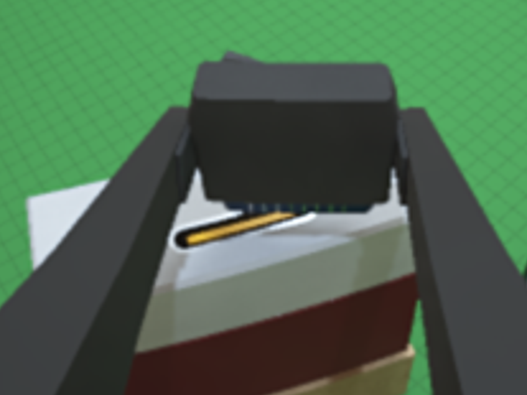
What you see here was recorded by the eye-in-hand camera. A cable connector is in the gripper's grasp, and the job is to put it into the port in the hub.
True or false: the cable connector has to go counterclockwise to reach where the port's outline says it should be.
True.
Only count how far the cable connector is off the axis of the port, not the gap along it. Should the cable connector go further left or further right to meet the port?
left
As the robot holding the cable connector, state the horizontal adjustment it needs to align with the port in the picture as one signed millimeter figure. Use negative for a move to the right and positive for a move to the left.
+13.0 mm
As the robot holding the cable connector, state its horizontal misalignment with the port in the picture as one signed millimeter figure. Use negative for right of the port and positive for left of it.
-13.0 mm
